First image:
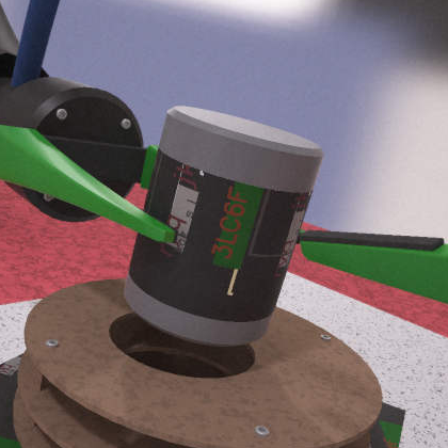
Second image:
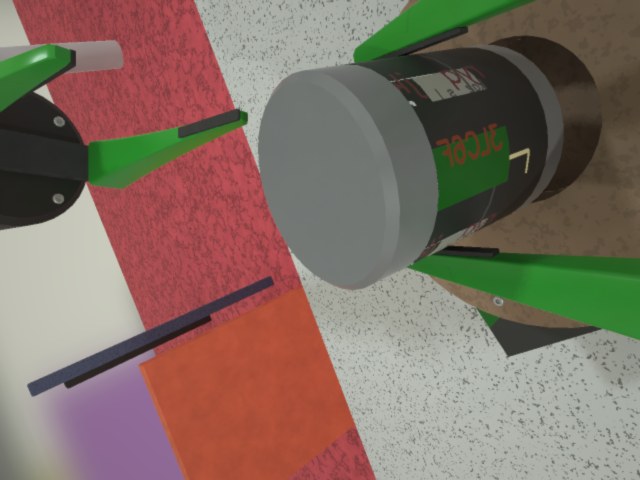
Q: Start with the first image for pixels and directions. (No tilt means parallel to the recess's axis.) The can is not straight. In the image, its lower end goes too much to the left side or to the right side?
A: left
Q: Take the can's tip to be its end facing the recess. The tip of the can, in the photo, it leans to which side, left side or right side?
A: left
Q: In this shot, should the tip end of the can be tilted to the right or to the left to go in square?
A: It should be tilted to the right.
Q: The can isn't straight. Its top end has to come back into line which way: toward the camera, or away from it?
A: away
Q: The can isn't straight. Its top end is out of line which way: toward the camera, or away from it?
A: toward
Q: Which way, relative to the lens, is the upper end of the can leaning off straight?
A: Toward the lens
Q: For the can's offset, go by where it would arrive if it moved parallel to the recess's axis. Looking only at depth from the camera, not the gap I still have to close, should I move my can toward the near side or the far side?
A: Toward the far side.
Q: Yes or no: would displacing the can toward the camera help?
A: No
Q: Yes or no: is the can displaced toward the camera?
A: Yes
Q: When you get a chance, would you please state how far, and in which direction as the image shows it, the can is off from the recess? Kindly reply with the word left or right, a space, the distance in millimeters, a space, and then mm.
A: right 2.1 mm
